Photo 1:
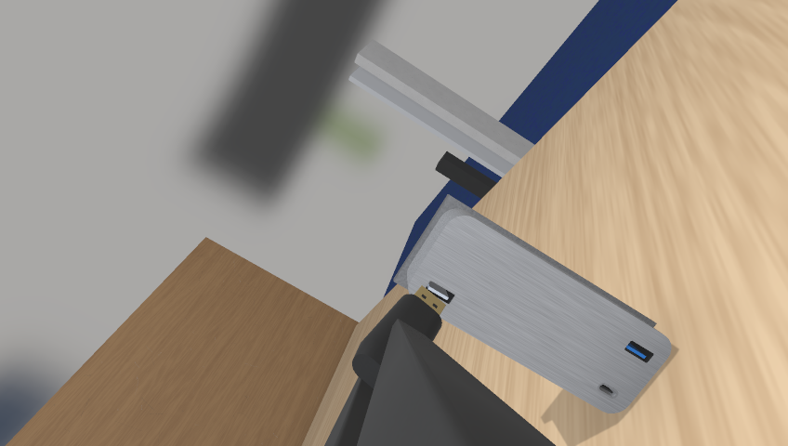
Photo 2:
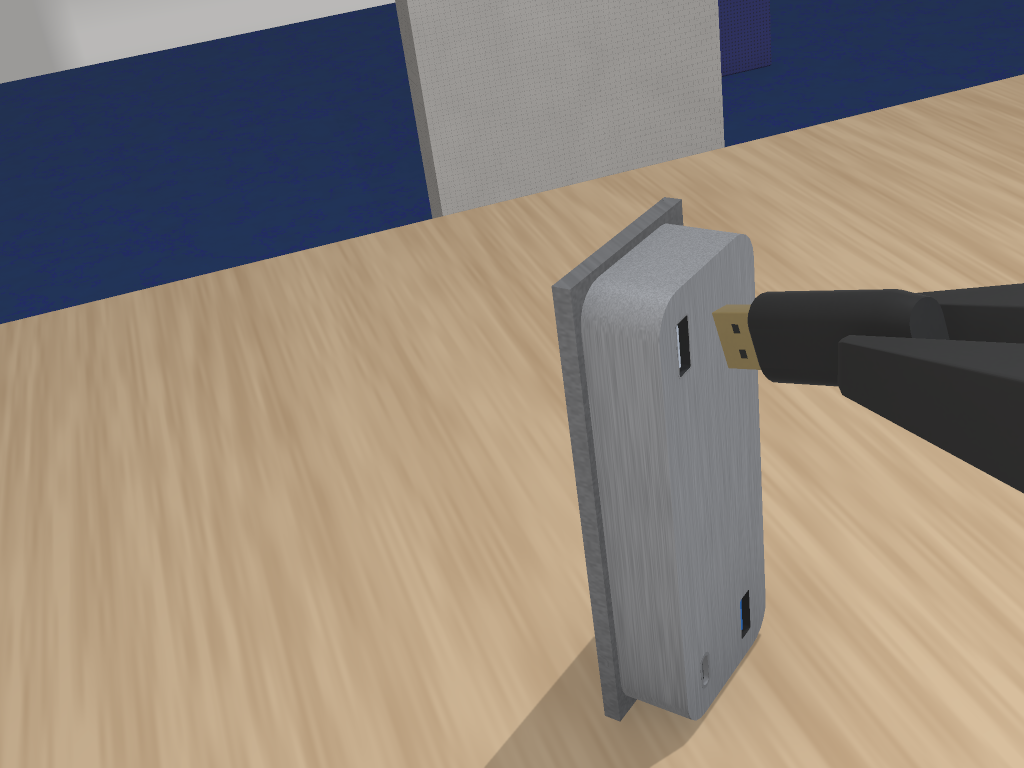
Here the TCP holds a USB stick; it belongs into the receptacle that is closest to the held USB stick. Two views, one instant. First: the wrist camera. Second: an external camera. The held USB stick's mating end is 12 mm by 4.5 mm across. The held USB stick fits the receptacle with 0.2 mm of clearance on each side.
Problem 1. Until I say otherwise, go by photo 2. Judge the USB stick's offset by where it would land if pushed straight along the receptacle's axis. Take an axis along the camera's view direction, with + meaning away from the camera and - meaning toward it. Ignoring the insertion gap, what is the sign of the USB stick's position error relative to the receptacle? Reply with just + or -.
-
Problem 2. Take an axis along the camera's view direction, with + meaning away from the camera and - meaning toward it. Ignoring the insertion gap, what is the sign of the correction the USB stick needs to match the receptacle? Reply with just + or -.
+
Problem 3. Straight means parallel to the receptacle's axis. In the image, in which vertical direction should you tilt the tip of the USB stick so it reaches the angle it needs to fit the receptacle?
Up
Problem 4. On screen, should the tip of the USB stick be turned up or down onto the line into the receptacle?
up
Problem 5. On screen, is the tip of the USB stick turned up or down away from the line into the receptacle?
down
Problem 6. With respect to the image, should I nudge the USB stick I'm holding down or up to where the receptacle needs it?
down
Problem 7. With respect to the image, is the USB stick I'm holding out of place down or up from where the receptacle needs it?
up
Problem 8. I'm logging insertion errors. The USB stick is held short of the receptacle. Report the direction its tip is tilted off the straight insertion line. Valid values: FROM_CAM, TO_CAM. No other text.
FROM_CAM
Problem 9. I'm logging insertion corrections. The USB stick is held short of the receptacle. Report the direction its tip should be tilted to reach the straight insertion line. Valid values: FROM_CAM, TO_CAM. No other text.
TO_CAM
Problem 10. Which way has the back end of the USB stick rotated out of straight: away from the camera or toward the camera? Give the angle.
Toward the camera, 24°
